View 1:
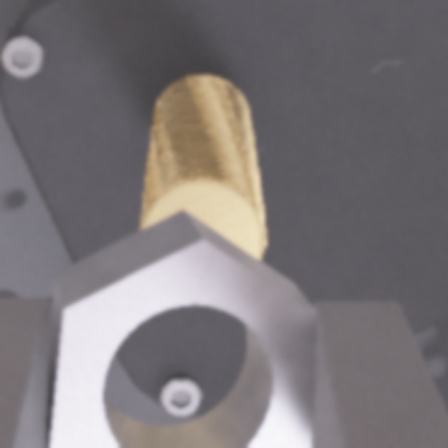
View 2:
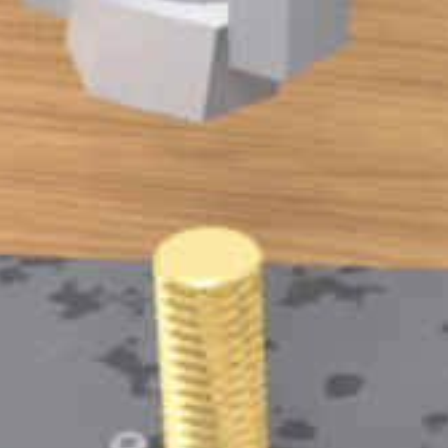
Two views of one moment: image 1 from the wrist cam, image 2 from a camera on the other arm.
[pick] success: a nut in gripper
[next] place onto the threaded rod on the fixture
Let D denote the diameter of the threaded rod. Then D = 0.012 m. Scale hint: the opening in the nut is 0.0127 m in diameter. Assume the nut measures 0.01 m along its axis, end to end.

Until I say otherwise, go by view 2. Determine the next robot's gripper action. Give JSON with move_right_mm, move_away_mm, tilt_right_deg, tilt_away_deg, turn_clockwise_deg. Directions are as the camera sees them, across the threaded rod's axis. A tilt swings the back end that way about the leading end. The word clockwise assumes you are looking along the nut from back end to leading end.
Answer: {"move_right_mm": 2.8, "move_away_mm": -0.9, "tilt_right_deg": -10, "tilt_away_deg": 2, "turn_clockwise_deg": 0}
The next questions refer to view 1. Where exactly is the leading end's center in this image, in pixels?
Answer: (169, 346)
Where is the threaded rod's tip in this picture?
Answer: (202, 241)
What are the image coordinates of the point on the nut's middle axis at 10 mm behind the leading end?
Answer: (188, 389)
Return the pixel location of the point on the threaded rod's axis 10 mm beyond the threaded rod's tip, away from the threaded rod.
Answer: (203, 281)
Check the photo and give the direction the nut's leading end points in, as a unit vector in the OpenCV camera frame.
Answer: [-0.20, -0.01, 0.98]
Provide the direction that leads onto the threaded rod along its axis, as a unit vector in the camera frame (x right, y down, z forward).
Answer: [-0.05, -0.10, 0.99]
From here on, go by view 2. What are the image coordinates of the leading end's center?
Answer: (170, 71)
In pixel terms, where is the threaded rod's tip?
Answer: (206, 253)
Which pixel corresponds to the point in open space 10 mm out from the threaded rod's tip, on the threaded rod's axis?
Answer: (203, 171)
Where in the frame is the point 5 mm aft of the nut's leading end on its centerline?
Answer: (177, 25)
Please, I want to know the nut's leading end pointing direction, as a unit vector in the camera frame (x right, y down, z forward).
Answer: [-0.12, 0.80, 0.59]
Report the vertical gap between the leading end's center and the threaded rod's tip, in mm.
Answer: 21.1
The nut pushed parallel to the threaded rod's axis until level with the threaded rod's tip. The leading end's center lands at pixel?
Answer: (180, 250)
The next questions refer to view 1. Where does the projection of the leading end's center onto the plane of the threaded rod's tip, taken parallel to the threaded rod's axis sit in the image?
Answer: (173, 252)
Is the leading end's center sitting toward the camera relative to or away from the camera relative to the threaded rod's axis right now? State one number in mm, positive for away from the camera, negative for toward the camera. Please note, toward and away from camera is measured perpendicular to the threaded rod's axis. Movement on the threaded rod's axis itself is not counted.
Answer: 1.1
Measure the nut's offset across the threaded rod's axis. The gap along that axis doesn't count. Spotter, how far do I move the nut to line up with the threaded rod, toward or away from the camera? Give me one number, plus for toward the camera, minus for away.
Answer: +1.1 mm
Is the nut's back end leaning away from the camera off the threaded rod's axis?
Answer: No
